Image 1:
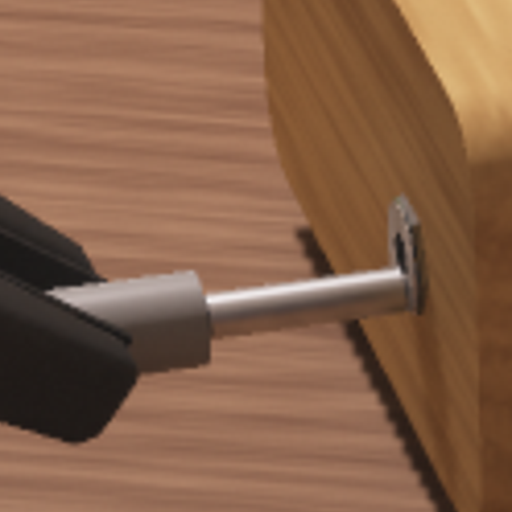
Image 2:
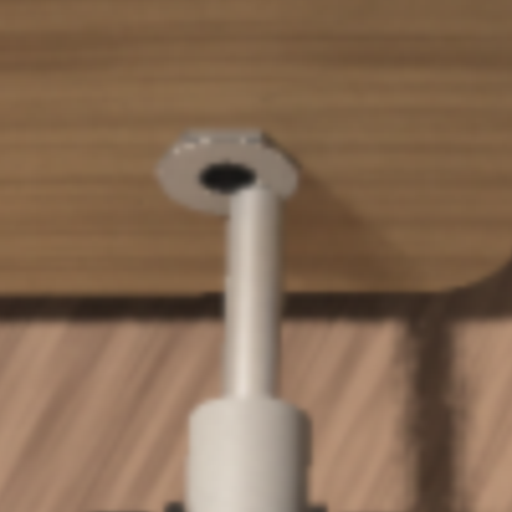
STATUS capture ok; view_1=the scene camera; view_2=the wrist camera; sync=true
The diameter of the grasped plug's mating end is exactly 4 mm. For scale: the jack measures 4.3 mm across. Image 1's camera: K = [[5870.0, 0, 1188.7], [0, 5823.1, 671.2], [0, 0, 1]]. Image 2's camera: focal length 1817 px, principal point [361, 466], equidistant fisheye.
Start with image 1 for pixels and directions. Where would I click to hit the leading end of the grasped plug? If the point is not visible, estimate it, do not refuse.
[406, 289]

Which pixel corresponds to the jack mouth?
[402, 256]

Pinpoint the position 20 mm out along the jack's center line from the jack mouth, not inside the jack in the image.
[171, 288]

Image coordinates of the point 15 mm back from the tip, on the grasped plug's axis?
[234, 313]

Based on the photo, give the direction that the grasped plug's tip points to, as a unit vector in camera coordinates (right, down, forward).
[0.93, -0.16, 0.32]

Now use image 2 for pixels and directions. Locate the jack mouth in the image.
[227, 178]

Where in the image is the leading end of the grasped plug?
[257, 195]

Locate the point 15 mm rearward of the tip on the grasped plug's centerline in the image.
[251, 382]

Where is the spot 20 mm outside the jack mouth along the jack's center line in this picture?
[217, 434]

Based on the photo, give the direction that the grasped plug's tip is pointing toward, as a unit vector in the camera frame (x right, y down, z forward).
[0.00, -0.92, 0.40]

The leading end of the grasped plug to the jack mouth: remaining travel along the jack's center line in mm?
0 mm

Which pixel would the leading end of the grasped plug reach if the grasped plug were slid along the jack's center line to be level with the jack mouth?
[257, 193]

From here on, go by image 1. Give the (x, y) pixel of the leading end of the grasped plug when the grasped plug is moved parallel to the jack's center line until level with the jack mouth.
[408, 289]

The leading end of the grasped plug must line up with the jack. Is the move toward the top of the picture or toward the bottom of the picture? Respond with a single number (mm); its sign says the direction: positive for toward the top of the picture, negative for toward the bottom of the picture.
+3
